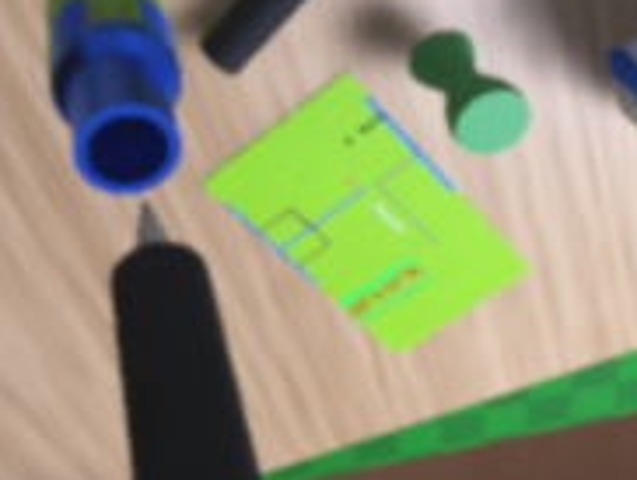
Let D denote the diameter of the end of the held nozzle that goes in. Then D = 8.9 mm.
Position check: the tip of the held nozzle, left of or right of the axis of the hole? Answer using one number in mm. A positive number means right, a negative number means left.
2

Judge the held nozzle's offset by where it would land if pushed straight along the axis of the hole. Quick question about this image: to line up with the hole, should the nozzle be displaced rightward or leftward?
It should be displaced leftward.

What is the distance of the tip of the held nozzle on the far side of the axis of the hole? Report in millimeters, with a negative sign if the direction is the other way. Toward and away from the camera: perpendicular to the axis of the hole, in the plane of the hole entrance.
-2
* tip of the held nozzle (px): x=145, y=204
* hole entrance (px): x=127, y=150
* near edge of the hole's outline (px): x=121, y=115
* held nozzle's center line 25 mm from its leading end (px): x=164, y=308
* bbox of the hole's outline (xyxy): [85, 115, 169, 184]
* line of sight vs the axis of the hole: 35°
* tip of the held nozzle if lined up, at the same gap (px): x=138, y=212
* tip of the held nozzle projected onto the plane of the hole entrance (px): x=134, y=143
